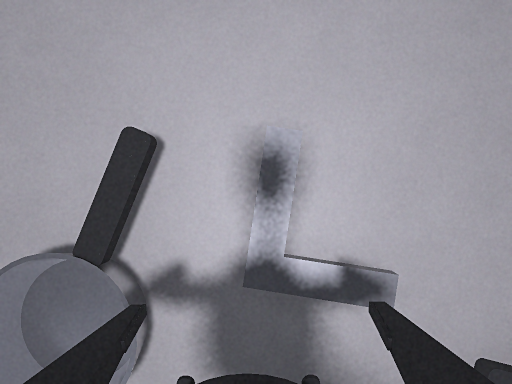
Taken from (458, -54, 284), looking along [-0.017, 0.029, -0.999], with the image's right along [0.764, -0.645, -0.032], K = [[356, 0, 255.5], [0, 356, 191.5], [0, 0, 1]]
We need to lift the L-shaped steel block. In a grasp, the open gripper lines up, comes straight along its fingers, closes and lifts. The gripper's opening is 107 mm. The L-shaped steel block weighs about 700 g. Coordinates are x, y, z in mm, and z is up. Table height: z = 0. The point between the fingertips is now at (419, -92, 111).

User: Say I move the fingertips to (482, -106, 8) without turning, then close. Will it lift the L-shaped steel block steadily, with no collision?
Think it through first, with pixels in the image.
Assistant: Open fingertips: (265, 229) and (405, 226)
Their height above the table: 8 mm
Way in: a finger hits the L-shaped steel block at (263, 235).
Answer: No.

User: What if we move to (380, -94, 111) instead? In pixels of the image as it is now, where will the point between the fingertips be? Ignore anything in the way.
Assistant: (198, 362)

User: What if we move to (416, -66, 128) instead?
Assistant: (212, 277)

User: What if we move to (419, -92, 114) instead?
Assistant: (256, 309)

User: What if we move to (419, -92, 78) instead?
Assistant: (258, 289)
